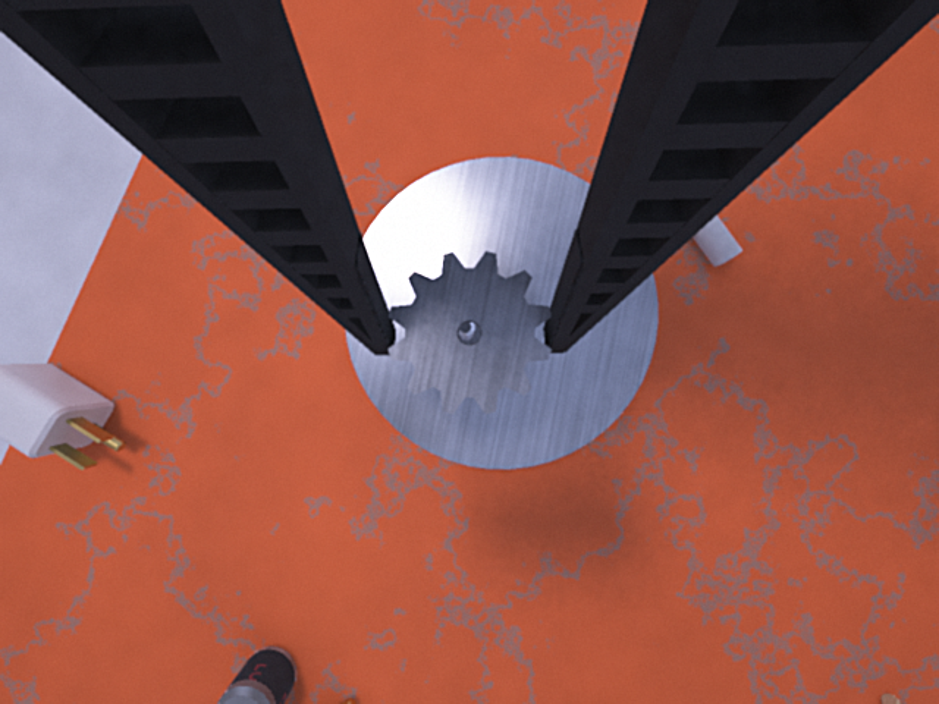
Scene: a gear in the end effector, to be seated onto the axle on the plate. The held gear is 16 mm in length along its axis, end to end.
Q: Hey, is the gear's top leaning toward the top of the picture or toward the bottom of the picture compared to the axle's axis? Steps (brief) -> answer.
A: Lower end at [469, 333]
10 mm back along its center line: [469, 333]
If it were straight, that would be at [469, 331]
The difference has a component of 1.7 px toward the bottom of the picture
At about 3.65 px/mm, that's 1.7 / 3.65 = 0.5 mm
Its top leans asin(0.5 / 10) = 3° that way, so its lower end points toward the top of the picture
Answer: Down
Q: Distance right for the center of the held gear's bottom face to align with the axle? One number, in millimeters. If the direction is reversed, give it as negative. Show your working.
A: Lower end at [469, 333], axle at [465, 326]
Gap along the axis ≈ 8.3 mm
Pushed straight on, it lands at [469, 334]
Its miss has a component of 4.5 px right
Scale that way ≈ 3.14 px/mm
Offset = 4.5 / 3.14 = 1.4 mm
Answer: -1.4
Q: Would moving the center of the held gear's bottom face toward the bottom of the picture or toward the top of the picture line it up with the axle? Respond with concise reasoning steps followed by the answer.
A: Lower end at [469, 333], axle at [465, 326]
Gap along the axis ≈ 8.3 mm
Pushed straight on, it lands at [469, 334]
Its miss has a component of 8.2 px toward the bottom of the picture
Scale that way ≈ 3.13 px/mm
Offset = 8.2 / 3.13 = 2.6 mm
Answer: Up
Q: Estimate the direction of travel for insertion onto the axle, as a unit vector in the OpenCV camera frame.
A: [0.02, 0.02, 1.00]
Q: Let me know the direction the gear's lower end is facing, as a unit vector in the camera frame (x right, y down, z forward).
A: [0.03, -0.03, 1.00]
